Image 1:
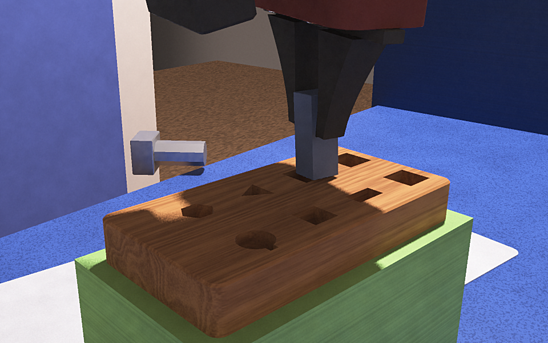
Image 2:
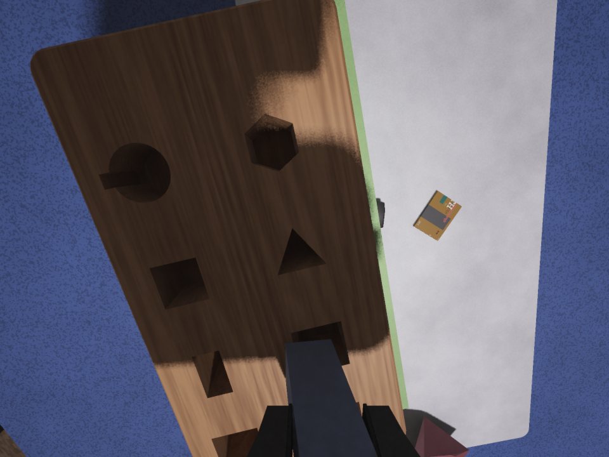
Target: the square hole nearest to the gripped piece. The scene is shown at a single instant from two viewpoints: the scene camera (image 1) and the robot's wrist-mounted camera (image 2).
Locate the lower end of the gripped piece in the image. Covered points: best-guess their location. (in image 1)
[317, 174]

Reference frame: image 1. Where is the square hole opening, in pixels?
[305, 174]

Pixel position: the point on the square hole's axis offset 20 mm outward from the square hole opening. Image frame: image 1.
[306, 139]

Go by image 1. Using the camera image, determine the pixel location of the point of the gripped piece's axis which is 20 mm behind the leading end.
[316, 138]

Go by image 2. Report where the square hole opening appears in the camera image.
[321, 348]

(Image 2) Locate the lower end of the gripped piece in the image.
[308, 360]

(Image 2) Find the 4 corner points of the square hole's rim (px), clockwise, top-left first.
[290, 333], [341, 321], [350, 363], [302, 375]

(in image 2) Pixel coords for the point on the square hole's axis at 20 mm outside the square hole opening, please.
[330, 394]

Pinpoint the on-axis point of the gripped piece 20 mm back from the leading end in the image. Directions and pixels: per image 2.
[319, 408]

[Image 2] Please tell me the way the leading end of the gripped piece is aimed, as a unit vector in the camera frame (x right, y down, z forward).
[-0.14, -0.21, 0.97]

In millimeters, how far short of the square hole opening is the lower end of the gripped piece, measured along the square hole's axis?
1 mm

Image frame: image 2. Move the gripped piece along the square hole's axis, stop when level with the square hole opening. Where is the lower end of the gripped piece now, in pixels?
[307, 359]

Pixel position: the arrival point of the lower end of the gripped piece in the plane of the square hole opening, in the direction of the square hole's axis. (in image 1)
[316, 175]

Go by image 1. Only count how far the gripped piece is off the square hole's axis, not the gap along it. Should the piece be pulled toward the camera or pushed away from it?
pushed

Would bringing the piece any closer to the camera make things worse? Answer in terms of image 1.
Yes

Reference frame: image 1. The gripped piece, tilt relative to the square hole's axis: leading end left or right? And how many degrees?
3° right

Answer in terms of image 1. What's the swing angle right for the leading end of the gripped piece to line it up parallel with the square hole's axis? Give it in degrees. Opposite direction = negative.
-3

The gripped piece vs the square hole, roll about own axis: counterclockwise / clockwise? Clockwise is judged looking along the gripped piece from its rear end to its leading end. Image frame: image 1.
clockwise

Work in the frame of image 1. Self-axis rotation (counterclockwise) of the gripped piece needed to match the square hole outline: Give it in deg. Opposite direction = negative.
13

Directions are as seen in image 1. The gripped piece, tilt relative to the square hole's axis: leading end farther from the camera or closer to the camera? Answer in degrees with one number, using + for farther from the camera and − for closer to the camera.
-3

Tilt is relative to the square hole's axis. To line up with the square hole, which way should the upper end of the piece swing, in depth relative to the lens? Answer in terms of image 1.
Toward the lens

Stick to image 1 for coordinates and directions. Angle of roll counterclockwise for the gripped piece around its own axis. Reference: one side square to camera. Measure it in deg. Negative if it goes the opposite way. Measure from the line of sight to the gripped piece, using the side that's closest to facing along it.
35

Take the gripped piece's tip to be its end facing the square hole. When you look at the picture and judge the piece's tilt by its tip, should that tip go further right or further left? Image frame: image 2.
The tip should go further right.
